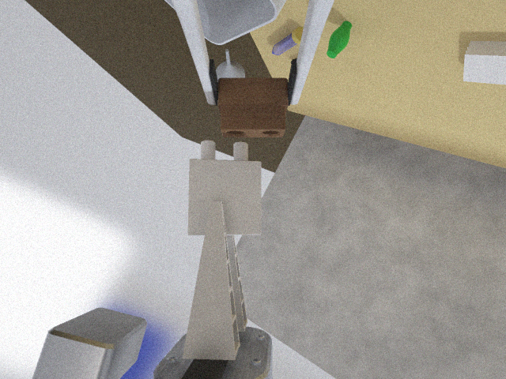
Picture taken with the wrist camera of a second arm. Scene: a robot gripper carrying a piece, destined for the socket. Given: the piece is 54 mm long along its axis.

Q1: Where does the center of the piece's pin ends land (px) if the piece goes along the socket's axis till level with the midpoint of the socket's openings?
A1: (224,139)
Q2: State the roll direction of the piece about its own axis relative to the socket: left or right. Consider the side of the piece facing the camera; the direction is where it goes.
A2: Right
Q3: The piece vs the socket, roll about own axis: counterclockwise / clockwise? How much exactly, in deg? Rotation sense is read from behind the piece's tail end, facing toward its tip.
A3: Clockwise, 11°
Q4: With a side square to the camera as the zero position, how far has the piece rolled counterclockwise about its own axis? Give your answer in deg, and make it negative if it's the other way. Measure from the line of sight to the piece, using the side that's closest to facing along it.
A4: -6
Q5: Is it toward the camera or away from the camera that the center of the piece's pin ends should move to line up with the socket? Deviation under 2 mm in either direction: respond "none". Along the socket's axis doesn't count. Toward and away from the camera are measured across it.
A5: Toward
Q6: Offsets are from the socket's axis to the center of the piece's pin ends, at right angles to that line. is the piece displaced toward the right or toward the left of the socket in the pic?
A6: toward the left
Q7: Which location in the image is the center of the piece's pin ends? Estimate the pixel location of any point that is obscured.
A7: (224,142)
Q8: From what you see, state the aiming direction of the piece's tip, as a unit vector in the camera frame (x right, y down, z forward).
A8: [0.00, -0.99, 0.11]
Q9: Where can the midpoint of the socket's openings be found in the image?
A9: (252,133)
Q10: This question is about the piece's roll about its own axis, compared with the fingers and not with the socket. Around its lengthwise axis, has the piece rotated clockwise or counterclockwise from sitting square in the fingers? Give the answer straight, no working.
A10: Clockwise
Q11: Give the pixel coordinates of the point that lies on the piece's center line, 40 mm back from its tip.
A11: (224,210)
